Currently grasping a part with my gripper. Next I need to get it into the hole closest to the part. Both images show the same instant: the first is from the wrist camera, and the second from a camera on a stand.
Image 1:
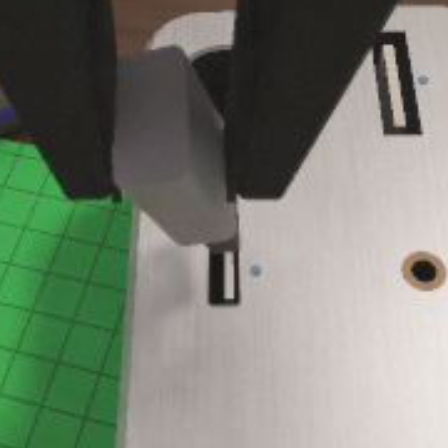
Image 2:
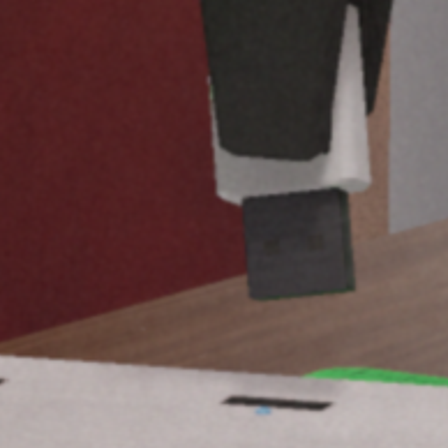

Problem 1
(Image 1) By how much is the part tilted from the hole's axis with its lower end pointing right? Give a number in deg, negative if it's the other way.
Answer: 14
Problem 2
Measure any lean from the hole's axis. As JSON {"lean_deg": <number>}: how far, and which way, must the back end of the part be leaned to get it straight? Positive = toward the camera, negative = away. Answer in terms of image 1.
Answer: {"lean_deg": -9}
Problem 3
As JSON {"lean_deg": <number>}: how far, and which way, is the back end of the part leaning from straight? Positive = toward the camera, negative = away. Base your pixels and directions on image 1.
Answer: {"lean_deg": 9}
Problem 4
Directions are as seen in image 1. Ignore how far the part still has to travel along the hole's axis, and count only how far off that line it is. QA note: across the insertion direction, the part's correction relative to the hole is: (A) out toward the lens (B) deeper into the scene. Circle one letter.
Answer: A
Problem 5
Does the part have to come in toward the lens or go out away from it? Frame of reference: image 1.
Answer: in
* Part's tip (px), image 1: (224, 217)
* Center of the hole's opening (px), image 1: (224, 271)
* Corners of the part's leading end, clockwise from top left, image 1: (209, 184), (236, 179), (241, 251), (212, 255)
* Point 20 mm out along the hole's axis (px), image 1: (223, 211)
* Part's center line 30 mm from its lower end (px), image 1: (159, 129)
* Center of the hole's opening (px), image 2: (277, 403)
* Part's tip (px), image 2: (302, 295)
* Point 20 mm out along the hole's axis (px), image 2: (277, 236)
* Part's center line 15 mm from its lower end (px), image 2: (292, 168)
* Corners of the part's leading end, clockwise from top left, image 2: (247, 299), (346, 288), (356, 291), (258, 301)
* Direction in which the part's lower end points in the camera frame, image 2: [0.08, 0.99, -0.10]
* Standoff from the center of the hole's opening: 13.2 mm
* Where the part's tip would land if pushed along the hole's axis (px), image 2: (301, 405)
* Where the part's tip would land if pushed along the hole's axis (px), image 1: (224, 255)
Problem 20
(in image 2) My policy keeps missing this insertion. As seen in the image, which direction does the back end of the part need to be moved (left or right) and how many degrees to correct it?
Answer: Right, 5 degrees
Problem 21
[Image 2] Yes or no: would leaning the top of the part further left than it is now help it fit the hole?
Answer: no
